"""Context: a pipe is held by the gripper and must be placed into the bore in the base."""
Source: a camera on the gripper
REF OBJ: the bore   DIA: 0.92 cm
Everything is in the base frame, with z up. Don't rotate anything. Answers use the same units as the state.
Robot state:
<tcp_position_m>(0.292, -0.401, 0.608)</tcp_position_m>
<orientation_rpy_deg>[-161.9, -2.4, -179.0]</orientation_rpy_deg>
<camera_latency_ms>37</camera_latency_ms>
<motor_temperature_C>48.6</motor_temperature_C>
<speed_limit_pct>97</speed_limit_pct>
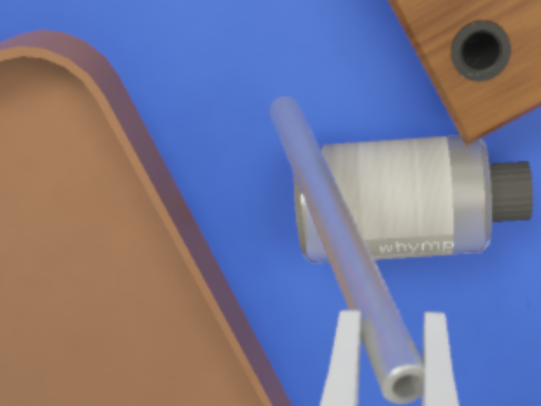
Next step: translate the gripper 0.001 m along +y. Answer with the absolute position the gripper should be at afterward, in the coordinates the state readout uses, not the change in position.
(0.292, -0.400, 0.608)
